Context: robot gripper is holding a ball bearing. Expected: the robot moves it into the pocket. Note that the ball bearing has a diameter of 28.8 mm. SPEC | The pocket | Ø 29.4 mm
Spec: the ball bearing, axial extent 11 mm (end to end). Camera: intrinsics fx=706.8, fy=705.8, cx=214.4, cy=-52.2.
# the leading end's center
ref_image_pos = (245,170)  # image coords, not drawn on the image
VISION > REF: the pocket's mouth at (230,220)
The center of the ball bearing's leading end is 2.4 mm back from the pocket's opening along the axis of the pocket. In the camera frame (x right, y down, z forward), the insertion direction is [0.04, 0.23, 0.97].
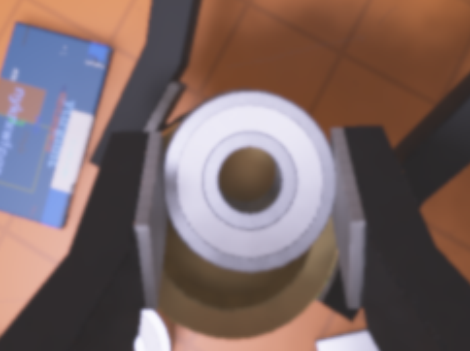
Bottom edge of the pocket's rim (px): (231,309)
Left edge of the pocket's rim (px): (149,219)
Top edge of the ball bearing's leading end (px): (245,88)
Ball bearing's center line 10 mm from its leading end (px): (249,179)
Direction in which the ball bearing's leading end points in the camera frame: [-0.03, 0.15, 0.99]
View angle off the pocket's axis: 8°
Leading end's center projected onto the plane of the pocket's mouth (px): (245,169)
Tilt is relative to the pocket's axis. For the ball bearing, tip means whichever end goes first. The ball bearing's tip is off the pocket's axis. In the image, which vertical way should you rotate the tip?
Down
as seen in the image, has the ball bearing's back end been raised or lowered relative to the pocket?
it's been lowered.
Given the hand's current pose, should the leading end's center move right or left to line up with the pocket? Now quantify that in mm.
Left, 2.7 mm
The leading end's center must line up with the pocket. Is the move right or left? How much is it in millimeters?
Left, 2.7 mm
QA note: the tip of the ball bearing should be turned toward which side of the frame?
Right
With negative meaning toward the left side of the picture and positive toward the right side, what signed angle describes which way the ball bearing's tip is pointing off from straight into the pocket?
-4°
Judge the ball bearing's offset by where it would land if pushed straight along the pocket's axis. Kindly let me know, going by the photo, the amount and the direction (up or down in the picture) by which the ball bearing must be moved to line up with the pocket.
Down, 8.9 mm
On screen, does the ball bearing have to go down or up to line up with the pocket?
Down
